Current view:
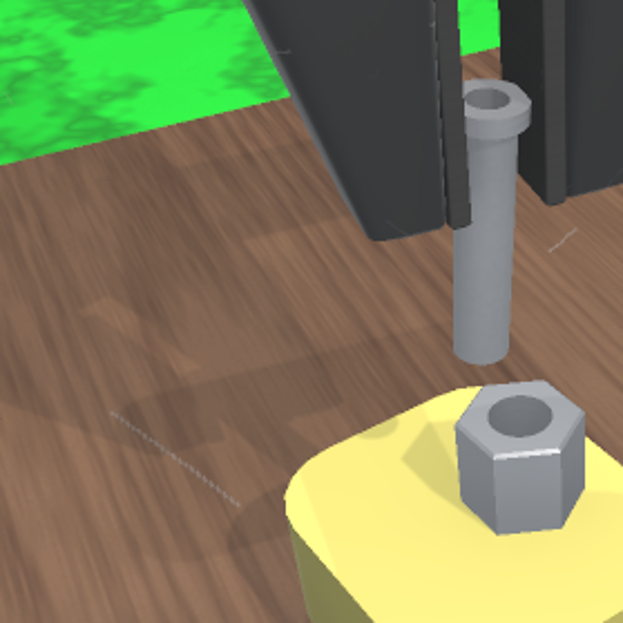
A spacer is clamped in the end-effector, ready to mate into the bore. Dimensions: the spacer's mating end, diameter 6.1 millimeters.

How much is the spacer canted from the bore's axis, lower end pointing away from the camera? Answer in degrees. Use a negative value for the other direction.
1.6
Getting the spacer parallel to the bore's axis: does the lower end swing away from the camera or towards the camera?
Towards
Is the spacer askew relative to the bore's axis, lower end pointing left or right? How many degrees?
Left, 4.1°
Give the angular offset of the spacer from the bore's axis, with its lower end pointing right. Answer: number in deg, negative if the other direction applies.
-4.1
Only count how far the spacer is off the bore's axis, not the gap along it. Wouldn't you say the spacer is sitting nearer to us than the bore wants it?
Yes
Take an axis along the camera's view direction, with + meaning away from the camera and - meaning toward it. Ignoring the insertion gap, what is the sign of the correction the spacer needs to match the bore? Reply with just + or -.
+
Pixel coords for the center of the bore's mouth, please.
[520, 415]
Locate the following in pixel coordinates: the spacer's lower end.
[480, 347]
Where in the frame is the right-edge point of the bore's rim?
[552, 414]
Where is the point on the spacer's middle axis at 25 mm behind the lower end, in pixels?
[486, 142]
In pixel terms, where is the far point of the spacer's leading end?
[480, 330]
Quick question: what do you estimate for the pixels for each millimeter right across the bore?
8.6
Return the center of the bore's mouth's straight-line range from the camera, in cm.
14.1 cm
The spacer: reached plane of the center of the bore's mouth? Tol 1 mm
No
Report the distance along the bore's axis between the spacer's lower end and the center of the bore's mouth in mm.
11.0 mm
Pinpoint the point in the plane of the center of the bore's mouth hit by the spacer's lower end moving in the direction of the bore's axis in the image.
[485, 423]
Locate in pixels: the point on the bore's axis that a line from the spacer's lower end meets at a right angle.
[517, 339]
